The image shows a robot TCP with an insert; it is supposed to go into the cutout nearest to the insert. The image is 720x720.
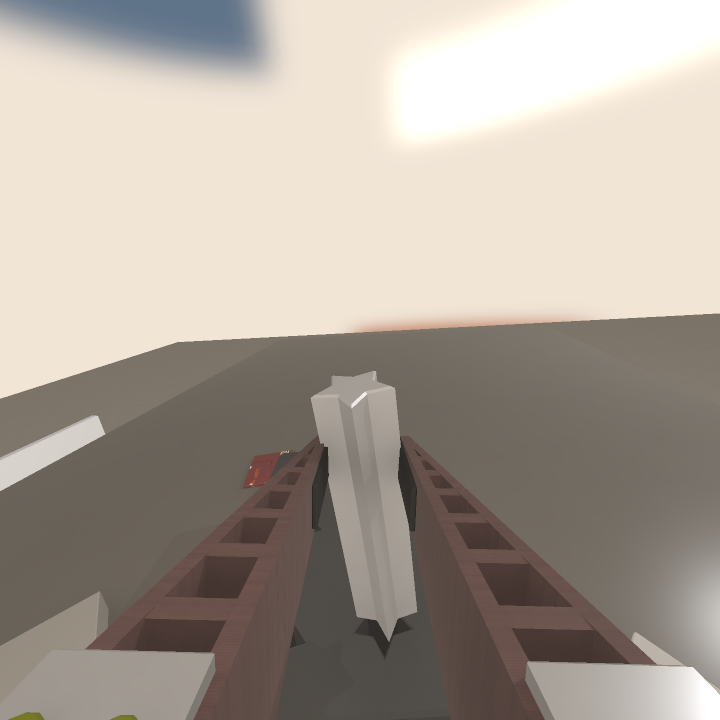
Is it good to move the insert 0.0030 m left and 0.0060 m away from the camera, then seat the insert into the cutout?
No. Swing the insert's rear end 2° right and 3° away from the camera, pivoting on its tip. Then make that move, and guide it straight in.
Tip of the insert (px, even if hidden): (386, 604)
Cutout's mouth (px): (381, 619)
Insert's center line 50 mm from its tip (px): (375, 531)
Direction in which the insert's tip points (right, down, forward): [0.13, 0.93, 0.34]
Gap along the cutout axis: 0.0204 m
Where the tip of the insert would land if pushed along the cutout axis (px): (388, 631)
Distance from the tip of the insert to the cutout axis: 0.0067 m
